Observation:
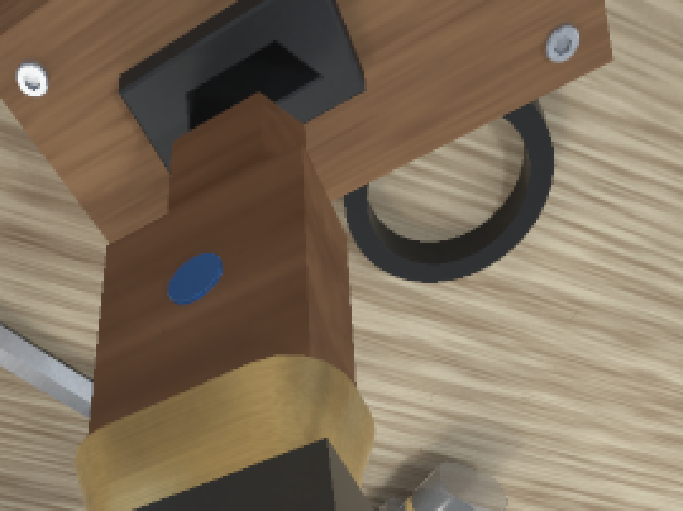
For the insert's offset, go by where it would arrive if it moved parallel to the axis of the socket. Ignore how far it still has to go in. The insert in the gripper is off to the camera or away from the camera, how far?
Away from the camera, 1.3 mm.
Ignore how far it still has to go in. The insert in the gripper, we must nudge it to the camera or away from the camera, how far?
To the camera, 1.3 mm.
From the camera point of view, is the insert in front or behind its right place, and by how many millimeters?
Behind, 1.3 mm
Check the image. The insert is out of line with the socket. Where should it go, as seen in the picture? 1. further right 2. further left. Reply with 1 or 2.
1
